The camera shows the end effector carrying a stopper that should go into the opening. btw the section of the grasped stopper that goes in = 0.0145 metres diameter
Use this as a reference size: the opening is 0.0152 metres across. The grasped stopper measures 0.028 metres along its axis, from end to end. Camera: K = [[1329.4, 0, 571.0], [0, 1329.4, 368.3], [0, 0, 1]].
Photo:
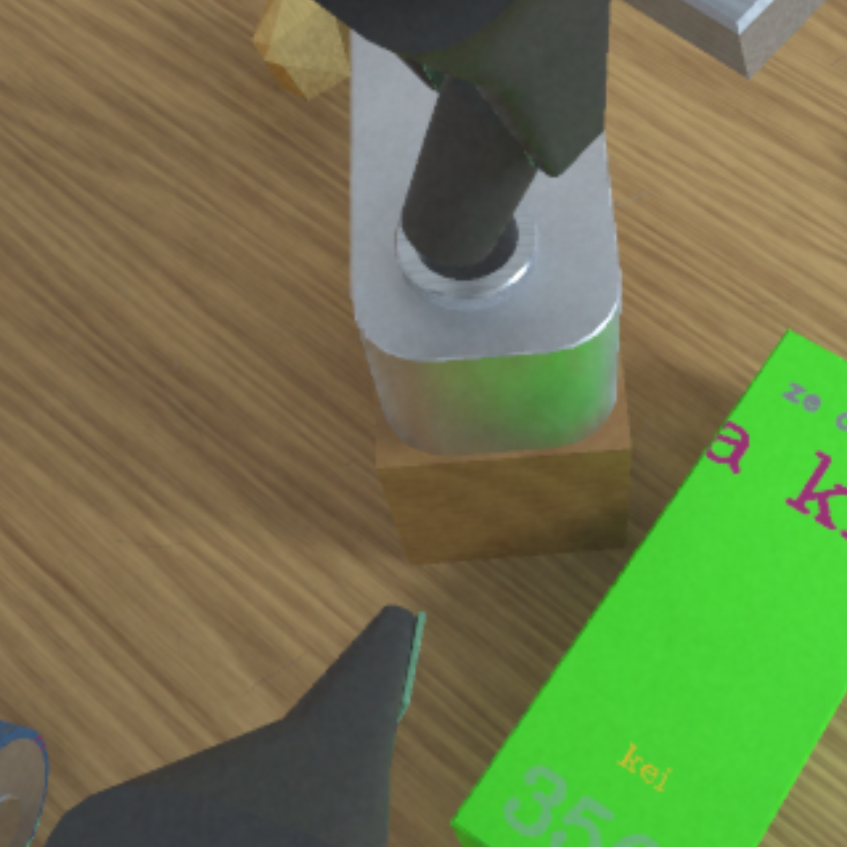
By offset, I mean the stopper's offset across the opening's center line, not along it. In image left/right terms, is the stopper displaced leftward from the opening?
Yes
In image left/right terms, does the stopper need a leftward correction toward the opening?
No
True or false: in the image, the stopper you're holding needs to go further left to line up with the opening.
False
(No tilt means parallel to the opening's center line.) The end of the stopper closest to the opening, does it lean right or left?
It leans left.
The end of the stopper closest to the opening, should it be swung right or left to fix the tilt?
It should be swung right.
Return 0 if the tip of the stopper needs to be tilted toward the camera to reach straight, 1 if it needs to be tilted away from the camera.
1
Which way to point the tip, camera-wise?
Away from the camera.
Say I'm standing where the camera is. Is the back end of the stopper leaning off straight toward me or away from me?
Away
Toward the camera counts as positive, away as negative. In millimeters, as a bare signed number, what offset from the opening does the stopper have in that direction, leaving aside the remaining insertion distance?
7
